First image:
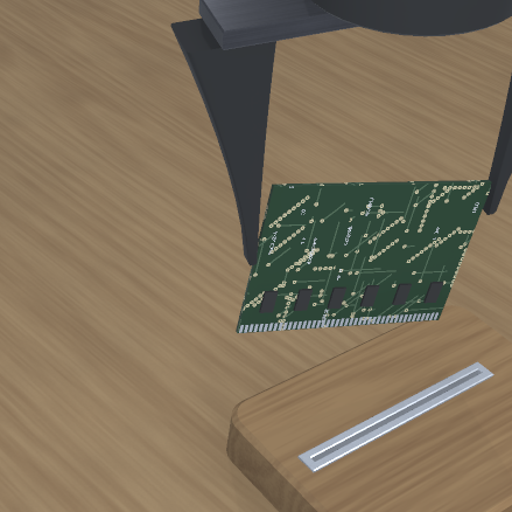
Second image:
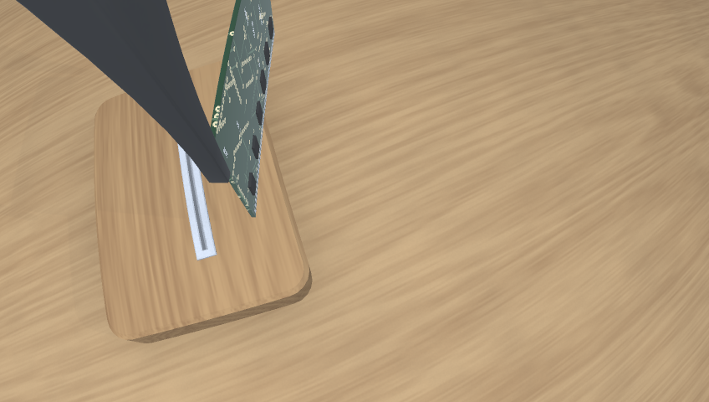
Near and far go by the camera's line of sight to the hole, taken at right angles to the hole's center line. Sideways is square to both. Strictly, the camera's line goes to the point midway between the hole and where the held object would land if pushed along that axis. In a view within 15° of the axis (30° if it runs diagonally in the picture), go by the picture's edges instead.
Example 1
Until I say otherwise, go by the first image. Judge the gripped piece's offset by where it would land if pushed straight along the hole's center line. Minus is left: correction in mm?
30 mm
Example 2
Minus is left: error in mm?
-30 mm
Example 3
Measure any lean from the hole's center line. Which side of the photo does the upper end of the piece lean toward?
The right.
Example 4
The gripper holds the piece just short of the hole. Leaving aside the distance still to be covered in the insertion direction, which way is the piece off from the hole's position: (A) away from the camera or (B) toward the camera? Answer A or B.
A
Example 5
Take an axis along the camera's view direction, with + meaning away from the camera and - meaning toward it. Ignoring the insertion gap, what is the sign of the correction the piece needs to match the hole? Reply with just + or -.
-
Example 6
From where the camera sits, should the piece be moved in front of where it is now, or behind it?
in front
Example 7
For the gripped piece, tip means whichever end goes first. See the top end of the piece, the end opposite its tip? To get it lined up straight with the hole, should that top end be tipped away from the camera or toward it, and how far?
Toward the camera, 5 degrees.
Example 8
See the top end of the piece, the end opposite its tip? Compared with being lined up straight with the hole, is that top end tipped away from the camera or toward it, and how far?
Away from the camera, 5 degrees.
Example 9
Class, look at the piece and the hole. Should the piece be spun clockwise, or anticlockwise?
anticlockwise
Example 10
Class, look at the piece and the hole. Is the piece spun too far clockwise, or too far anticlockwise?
clockwise
